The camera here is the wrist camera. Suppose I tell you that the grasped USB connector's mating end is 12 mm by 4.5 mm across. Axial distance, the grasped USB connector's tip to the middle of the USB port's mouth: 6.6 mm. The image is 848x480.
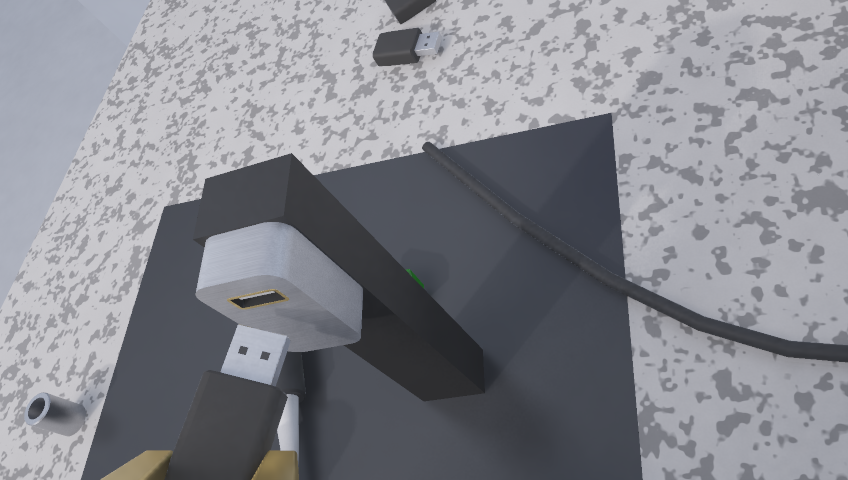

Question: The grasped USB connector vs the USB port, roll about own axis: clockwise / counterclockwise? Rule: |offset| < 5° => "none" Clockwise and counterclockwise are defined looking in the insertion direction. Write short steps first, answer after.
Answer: Across its leading end, its midline runs from (240, 326) to (289, 338)
Matched to the USB port, that would run from (245, 329) to (285, 334)
So it's rolled about 24° clockwise
Answer: Clockwise
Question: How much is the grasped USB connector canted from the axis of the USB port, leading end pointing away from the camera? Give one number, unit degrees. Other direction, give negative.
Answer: -11
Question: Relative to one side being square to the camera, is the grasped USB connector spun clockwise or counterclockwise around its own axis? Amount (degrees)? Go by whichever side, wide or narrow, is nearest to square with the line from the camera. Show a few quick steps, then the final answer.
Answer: Across its leading end, its midline runs from (240, 326) to (289, 338)
Square to the camera, that would run from (239, 324) to (289, 339)
So it's rolled about 18° counterclockwise
Answer: Counterclockwise, 18°
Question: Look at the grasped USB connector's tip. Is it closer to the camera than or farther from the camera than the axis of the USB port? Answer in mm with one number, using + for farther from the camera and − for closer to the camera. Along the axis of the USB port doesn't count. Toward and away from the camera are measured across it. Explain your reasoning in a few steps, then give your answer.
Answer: Leading end at (264, 332), USB port at (258, 299)
Gap along the axis ≈ 6.6 mm
Pushed straight in, it lands at (268, 306)
Its miss has a component of 5.6 px farther from the camera
Scale that way ≈ 1.8 px/mm
Offset = 5.6 / 1.8 = 3.1 mm
Answer: 3.1
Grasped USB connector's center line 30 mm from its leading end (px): (218, 463)
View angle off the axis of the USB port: 65°
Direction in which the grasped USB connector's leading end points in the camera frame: [0.24, -0.89, 0.39]
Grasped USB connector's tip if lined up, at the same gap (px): (254, 325)
